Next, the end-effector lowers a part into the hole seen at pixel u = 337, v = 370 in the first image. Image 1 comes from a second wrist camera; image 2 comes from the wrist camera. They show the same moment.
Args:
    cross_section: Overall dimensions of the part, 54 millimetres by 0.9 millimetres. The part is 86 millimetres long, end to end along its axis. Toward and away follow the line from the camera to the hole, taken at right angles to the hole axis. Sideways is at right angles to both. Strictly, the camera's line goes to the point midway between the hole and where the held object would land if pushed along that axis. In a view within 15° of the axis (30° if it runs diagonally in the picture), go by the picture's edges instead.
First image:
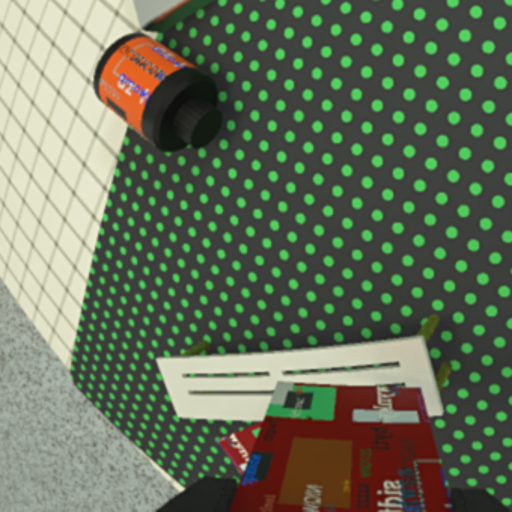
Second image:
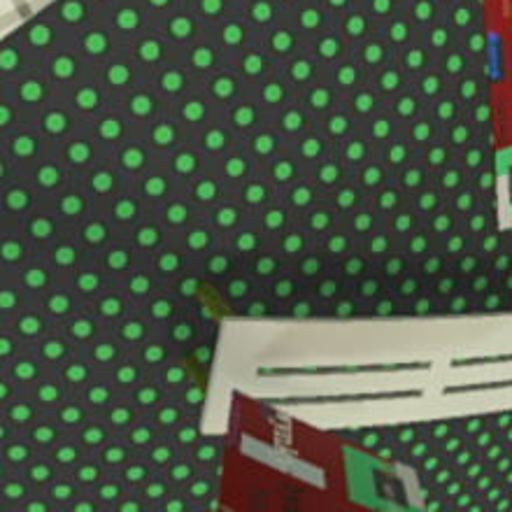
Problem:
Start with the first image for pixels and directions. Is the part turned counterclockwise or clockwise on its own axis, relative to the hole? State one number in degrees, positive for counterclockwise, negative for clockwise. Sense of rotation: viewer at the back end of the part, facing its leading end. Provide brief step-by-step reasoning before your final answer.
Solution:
Across its leading end, its midline runs from (281, 382) to (417, 387)
Matched to the hole, that would run from (284, 400) to (415, 368)
So it's rolled about 18° clockwise
Final answer: -18

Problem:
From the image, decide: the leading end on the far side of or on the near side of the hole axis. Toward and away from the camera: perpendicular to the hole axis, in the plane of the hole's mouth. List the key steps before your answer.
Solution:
The first image: leading end at (349, 386), hole at (337, 370)
The second image: leading end at (325, 432), hole at (342, 399)
Let g be the gap along the axis, d the offset away from the first image's camera, and s the offset to the right in the first image
s ≈ 7.7 mm
In the first image it looks 1.5 mm out along the axis: 0.61 g + 0.79 d - 0.02 s = 1.5
In the second image it looks -9.1 mm across the axis (right is positive): 0.98 d + 0.18 s = -9.1
Solving: g = 16.6 mm, d = -10.7 mm
Final answer: near side

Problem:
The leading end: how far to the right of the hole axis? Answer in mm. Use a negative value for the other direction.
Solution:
7.7

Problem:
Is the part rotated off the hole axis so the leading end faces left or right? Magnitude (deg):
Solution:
14° left

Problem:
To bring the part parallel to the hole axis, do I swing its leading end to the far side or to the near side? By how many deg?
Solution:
19° to the near side

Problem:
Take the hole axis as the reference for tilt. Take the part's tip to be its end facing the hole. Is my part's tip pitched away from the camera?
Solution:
Yes.
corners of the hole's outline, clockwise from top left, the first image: (281, 371), (398, 361), (400, 367), (283, 376)
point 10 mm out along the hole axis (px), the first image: (326, 381)
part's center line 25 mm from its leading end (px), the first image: (347, 416)
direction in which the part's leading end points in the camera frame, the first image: [0.04, 0.01, 1.00]
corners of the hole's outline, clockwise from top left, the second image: (251, 398), (424, 389), (422, 396), (249, 406)
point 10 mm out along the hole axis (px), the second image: (358, 416)
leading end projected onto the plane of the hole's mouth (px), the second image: (299, 402)
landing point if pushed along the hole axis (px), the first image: (365, 367)
